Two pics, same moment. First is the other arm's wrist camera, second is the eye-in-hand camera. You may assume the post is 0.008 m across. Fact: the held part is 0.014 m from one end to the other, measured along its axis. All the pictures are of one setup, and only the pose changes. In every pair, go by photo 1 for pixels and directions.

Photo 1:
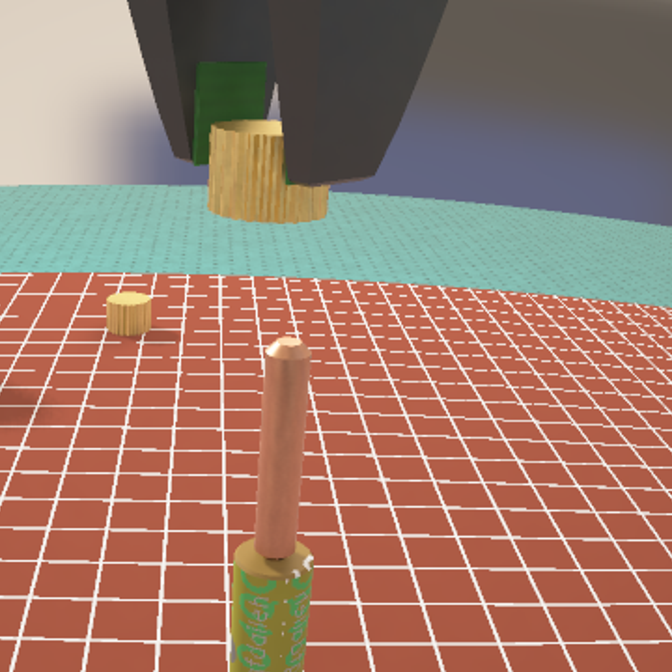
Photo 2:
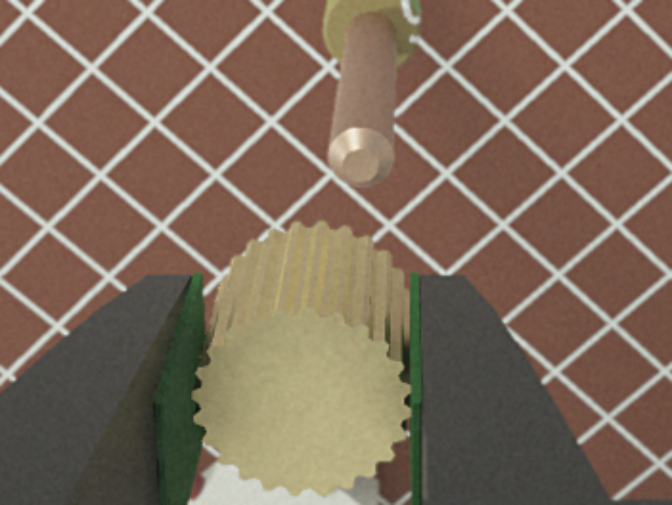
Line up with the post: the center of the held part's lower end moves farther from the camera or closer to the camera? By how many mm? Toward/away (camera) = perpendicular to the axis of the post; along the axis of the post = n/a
farther, 0.2 mm

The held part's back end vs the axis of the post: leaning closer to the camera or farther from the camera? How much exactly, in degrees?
0.0°
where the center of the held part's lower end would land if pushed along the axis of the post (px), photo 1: (259, 340)
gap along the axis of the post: 22.9 mm

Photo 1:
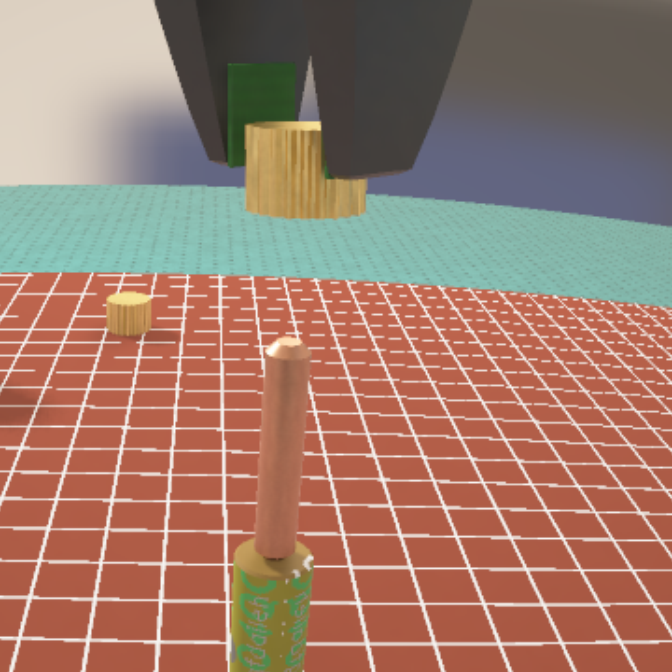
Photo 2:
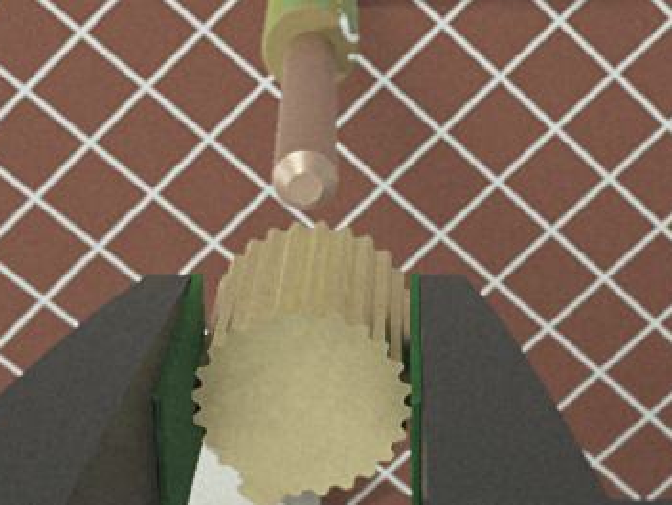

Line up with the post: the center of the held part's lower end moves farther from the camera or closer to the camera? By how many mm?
farther, 1.0 mm

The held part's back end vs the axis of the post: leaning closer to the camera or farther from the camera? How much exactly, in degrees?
farther, 2.4°
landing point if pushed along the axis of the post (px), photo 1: (295, 343)
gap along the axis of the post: 23.6 mm

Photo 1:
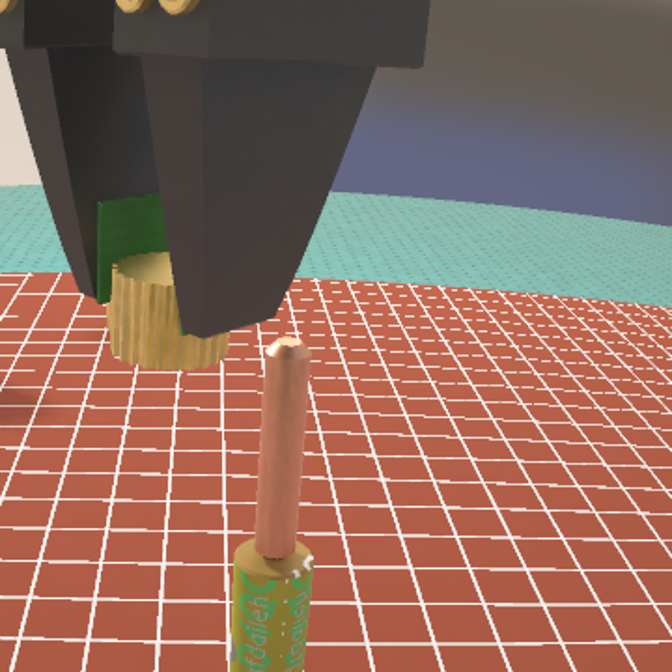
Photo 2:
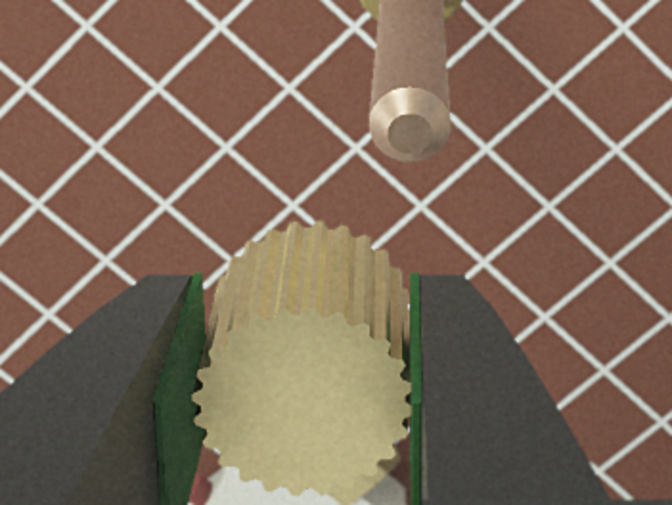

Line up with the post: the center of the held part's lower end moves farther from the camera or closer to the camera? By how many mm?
farther, 7.2 mm

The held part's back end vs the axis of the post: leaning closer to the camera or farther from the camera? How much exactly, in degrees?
closer, 0.6°
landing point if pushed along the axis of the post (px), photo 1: (168, 351)
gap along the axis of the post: 0.5 mm
